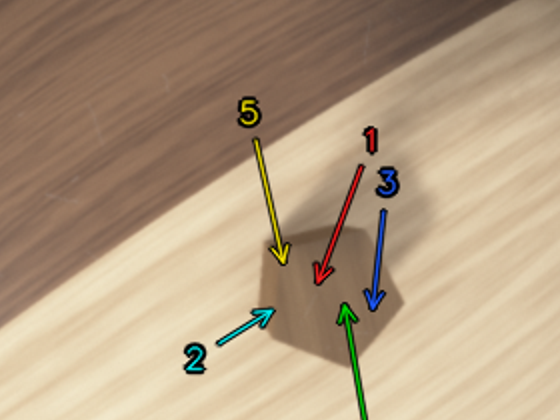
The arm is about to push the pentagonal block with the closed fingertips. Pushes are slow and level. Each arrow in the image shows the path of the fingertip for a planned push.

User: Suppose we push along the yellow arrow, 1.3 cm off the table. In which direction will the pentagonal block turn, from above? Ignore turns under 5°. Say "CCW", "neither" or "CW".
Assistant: CCW
